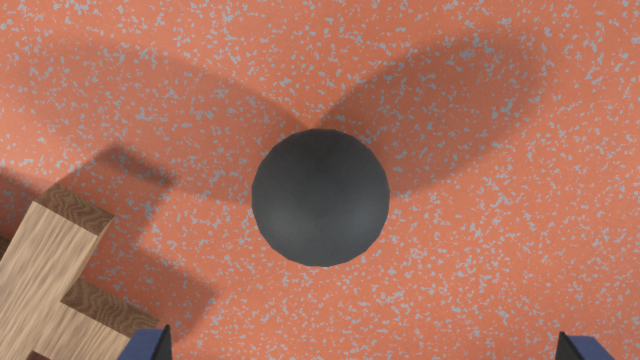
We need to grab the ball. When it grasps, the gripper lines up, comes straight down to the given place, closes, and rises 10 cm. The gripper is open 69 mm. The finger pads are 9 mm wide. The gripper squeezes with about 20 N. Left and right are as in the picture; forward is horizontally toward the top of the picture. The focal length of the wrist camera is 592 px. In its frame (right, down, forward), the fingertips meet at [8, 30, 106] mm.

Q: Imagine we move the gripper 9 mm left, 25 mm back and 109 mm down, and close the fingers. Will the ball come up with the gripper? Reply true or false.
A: true

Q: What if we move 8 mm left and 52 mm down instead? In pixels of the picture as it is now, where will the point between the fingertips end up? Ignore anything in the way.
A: [318, 231]

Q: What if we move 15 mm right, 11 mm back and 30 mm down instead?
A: [415, 312]

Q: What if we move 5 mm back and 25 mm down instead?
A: [355, 300]

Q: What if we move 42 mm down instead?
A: [351, 246]

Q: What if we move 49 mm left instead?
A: [92, 349]

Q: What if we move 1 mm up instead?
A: [364, 351]
